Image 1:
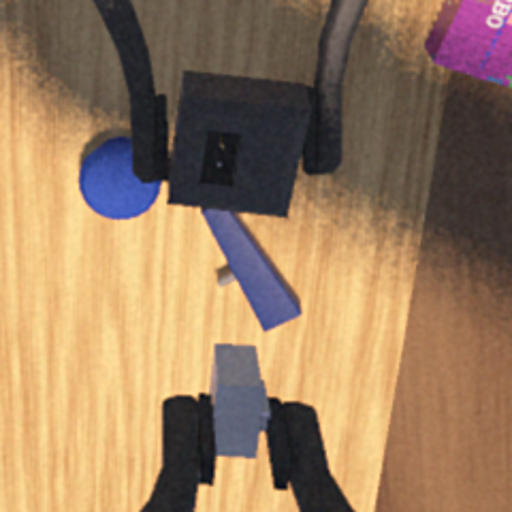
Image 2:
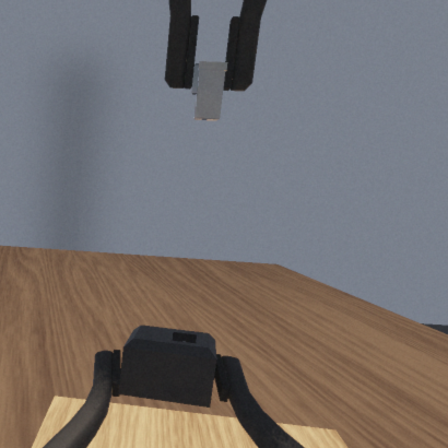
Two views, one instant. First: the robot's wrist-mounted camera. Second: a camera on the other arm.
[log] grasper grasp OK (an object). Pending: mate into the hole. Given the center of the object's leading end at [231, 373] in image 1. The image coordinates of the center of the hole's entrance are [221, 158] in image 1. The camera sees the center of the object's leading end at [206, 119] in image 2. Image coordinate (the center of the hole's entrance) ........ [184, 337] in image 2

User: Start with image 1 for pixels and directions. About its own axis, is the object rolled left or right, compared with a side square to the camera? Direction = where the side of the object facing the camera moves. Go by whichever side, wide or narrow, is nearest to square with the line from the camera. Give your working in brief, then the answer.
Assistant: Across its leading end, its midline runs from [210, 372] to [252, 375]
Square to the camera, that would run from [210, 376] to [252, 371]
So it's rolled about 11° right
Answer: right
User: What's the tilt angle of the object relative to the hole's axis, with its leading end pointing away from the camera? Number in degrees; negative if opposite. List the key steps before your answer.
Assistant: If it were straight, the object would be seen about 36° from end-on
It's seen about 31° from end-on
Its back end leans 36 - 31 = 5° towards the camera, so its leading end points away from the camera
Answer: 5
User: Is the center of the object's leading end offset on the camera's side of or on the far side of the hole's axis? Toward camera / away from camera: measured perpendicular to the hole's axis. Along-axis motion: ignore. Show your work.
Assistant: Image 1: leading end at [231, 373], hole at [221, 158]
Image 2: leading end at [206, 119], hole at [184, 337]
Let g be the gap along the axis, d the offset away from image 1's camera, and s the offset to the right in image 1
s ≈ -0.3 mm
In image 1 it looks 34.5 mm out along the axis: 0.43 g + 0.9 d = 34.5
In image 2 it looks 61.3 mm out along the axis: 0.98 g + 0.21 d - 0.04 s = 61.3
Solving: g = 60.5 mm, d = 9.4 mm
Answer: far side
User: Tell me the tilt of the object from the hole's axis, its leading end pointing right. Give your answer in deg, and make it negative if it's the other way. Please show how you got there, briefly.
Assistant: Leading end at [231, 373]
10 mm back along its center line: [235, 407]
If it were straight, that would be at [233, 412]
The difference has a component of 1.9 px right
At about 6.56 px/mm, that's 1.9 / 6.56 = 0.3 mm
Its back end leans asin(0.3 / 10) = 2° that way, so its leading end points left
Answer: -2
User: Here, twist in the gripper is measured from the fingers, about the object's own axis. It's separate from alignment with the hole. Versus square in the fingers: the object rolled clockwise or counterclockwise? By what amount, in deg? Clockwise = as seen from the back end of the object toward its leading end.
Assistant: 0°
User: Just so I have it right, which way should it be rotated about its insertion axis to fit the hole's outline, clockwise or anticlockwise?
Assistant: Clockwise
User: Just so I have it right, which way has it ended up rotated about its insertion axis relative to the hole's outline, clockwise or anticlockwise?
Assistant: Anticlockwise
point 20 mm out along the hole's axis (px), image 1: [223, 205]
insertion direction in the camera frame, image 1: [0.09, -0.55, 0.83]
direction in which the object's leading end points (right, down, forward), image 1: [0.07, -0.47, 0.88]
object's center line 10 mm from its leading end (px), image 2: [210, 81]
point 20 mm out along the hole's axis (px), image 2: [192, 268]
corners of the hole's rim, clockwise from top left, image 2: [173, 331], [196, 334], [196, 343], [170, 340]
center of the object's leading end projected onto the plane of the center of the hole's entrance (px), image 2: [180, 330]
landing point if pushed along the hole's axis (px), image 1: [221, 198]
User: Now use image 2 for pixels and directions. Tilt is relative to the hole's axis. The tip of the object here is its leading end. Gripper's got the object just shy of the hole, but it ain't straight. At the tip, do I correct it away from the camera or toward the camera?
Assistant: Toward
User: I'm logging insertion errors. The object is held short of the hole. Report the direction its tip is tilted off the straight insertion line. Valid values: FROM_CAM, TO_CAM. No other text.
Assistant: FROM_CAM
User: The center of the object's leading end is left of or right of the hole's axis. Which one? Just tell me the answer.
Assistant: left
